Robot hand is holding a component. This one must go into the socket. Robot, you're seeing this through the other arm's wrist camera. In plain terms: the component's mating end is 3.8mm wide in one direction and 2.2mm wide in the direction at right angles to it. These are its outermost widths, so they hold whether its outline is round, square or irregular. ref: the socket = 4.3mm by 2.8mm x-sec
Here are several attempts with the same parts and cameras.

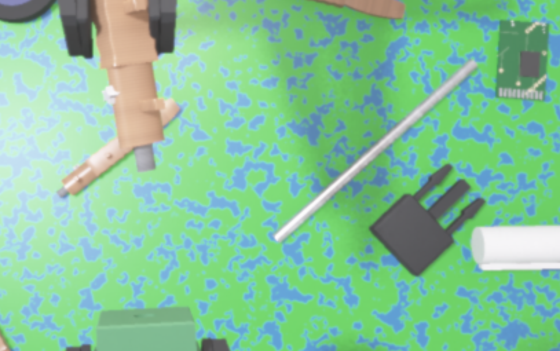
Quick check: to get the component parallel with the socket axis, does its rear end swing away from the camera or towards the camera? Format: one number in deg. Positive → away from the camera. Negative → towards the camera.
5
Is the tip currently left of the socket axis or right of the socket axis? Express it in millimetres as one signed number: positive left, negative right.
-1.4
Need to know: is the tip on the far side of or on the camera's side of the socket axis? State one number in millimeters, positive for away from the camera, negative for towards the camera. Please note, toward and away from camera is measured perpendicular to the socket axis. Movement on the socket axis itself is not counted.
-7.7
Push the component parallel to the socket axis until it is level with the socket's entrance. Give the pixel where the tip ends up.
(153, 323)

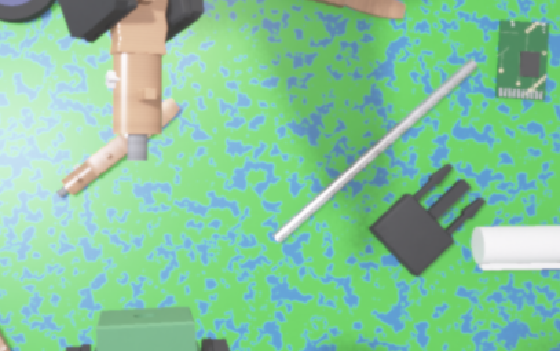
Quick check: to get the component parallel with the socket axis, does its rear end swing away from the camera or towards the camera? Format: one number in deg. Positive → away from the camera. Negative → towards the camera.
1
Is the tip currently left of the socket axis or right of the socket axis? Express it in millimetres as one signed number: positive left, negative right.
0.3
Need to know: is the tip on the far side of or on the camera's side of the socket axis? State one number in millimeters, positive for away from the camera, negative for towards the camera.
-6.8
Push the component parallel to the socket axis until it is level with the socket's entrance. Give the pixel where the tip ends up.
(144, 323)

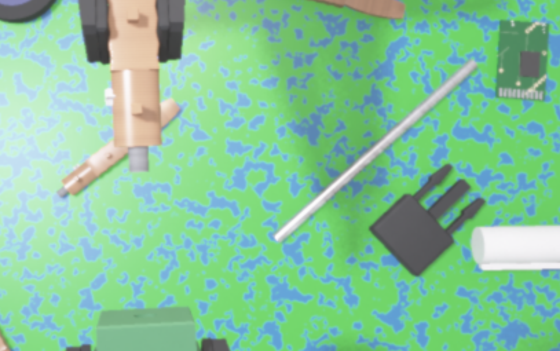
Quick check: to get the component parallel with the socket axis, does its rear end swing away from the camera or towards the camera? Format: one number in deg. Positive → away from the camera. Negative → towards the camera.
0
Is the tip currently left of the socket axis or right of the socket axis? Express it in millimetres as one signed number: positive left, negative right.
0.0
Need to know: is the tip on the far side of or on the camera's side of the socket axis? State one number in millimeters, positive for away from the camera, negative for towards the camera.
0.0
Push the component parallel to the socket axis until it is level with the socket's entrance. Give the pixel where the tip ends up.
(145, 315)

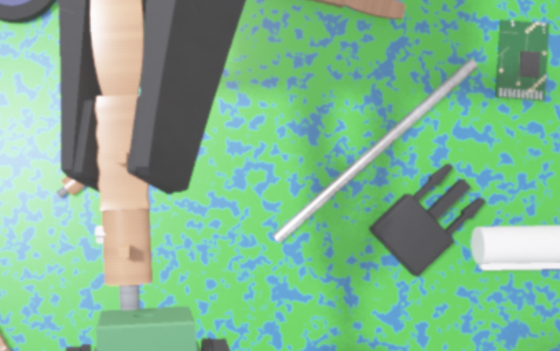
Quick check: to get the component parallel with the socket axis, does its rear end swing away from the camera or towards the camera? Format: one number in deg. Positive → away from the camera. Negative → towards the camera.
0
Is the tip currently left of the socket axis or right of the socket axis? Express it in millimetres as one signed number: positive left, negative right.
2.8
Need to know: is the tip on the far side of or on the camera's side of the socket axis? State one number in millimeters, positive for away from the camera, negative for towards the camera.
-0.4
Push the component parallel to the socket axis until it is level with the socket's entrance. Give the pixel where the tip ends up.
(130, 316)
